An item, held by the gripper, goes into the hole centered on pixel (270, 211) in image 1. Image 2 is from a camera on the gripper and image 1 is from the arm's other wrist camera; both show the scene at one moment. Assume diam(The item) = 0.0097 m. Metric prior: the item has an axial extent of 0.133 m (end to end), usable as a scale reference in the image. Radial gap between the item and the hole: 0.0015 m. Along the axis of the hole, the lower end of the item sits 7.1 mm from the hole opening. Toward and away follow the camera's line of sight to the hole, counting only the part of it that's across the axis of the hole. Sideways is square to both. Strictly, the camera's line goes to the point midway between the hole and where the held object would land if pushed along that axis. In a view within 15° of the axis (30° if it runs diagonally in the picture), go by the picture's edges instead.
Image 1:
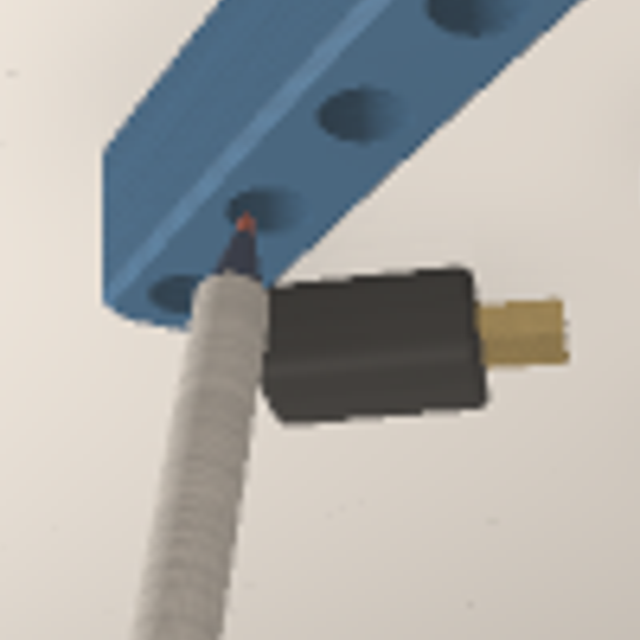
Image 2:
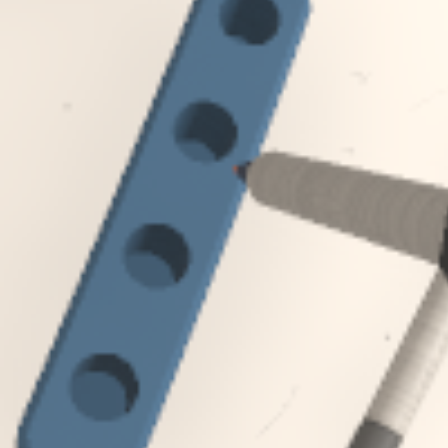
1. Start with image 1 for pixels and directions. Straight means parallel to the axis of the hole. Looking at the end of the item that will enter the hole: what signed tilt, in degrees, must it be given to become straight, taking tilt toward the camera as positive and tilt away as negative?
23°
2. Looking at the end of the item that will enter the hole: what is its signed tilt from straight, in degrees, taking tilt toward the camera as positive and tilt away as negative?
-23°
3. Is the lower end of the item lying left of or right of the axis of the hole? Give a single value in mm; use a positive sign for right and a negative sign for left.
-3
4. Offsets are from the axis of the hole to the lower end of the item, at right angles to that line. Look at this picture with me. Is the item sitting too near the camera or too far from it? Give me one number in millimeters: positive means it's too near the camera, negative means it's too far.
+10 mm
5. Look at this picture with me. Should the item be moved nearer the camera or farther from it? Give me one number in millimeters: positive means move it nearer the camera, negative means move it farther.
-10 mm
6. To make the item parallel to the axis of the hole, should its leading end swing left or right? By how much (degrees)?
left, 6 degrees
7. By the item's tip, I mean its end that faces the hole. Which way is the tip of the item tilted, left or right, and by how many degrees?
Right, 6 degrees
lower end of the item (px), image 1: (247, 216)
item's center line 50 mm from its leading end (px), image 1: (205, 459)
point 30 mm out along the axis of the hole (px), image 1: (276, 396)
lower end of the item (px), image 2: (235, 168)
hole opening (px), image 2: (205, 131)
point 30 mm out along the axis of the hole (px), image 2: (231, 73)
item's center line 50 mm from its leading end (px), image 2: (343, 198)
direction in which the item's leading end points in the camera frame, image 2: [-0.17, -0.13, 0.98]
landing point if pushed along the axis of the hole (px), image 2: (228, 180)
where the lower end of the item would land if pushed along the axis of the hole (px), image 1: (246, 173)
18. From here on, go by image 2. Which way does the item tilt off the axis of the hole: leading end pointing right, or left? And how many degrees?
left, 18 degrees
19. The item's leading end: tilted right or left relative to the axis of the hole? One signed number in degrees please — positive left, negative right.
18
